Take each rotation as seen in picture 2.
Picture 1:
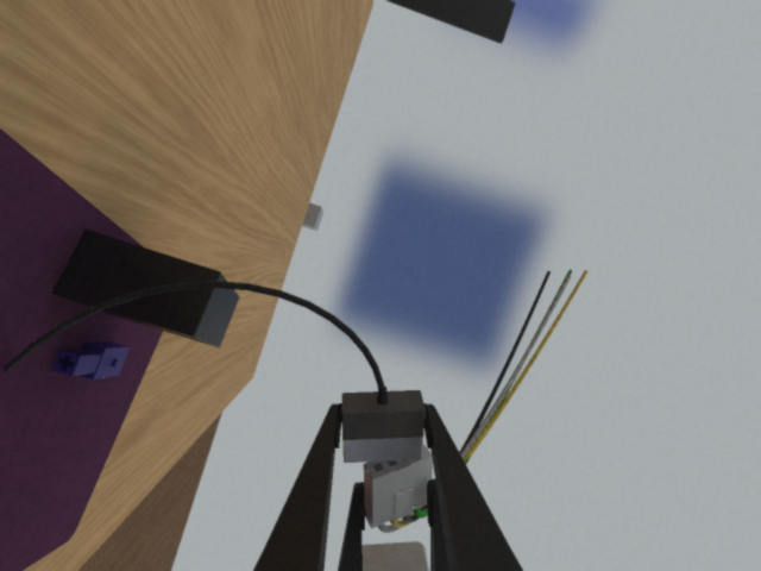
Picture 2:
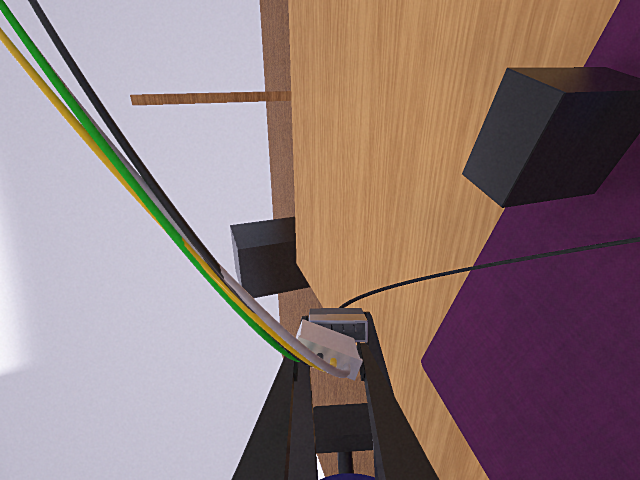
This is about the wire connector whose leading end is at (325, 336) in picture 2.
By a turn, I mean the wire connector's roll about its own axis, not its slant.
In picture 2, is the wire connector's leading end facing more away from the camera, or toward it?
Away
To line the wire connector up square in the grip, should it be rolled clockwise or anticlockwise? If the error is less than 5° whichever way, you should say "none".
Anticlockwise
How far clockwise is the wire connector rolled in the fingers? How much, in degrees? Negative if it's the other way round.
22
